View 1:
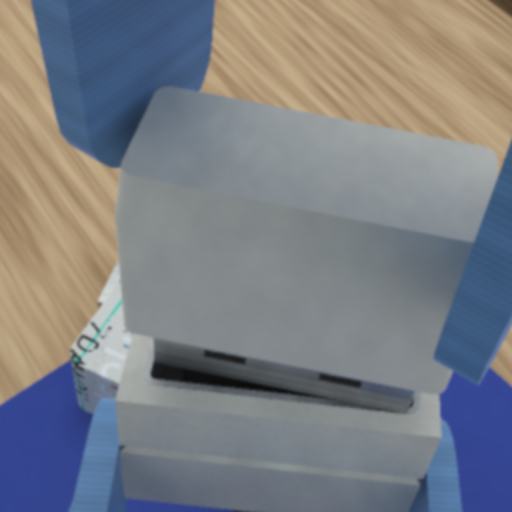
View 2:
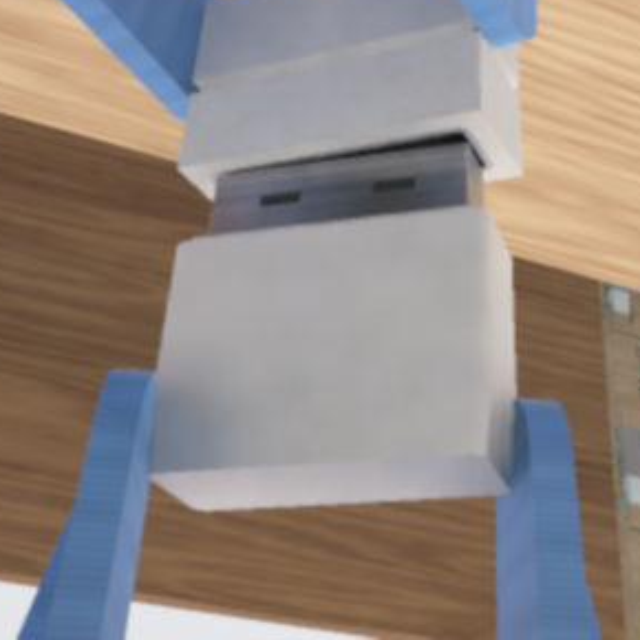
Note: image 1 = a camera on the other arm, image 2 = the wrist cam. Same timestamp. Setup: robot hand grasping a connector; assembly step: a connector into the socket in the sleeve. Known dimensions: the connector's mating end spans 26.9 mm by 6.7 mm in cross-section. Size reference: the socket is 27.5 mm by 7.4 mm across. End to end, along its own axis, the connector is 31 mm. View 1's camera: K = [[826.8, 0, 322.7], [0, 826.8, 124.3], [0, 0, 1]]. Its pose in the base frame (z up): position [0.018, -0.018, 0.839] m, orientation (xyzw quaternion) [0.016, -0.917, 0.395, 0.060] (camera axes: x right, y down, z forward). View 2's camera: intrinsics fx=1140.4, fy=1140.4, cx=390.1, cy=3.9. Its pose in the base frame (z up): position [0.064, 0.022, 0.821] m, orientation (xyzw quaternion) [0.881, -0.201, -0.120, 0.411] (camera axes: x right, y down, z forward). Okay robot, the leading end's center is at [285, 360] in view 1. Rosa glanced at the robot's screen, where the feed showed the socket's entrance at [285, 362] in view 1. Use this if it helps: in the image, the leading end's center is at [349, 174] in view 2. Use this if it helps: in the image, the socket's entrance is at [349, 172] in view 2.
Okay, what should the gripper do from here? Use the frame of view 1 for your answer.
Turn the connector 6° anticlockwise, as seen from its rear end. Then push it straight in.
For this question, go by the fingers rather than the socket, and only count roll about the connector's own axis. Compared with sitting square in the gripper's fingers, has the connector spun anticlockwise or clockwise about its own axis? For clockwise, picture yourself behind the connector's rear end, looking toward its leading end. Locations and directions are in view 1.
anticlockwise
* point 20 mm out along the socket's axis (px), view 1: [305, 242]
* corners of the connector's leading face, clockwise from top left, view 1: [171, 310], [411, 358], [407, 415], [153, 363]
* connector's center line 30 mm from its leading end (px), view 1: [316, 165]
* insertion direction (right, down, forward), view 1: [-0.12, 0.74, 0.67]
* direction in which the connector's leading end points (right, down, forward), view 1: [-0.11, 0.73, 0.68]
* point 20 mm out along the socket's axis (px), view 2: [336, 362]
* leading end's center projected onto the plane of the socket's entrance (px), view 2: [349, 172]
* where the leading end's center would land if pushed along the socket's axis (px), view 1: [285, 362]
